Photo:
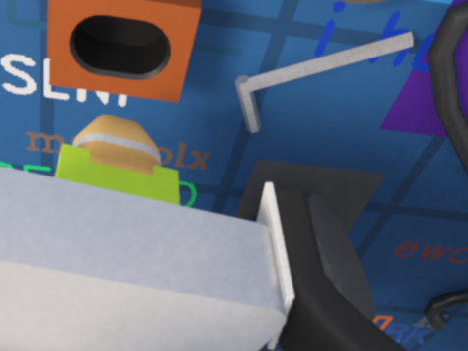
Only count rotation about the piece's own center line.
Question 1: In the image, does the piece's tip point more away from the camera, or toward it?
away
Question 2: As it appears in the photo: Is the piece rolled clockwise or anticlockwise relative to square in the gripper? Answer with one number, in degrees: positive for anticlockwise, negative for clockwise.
-18
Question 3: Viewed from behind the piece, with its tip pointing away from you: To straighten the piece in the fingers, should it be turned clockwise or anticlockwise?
anticlockwise
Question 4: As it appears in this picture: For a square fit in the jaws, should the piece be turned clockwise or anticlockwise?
anticlockwise
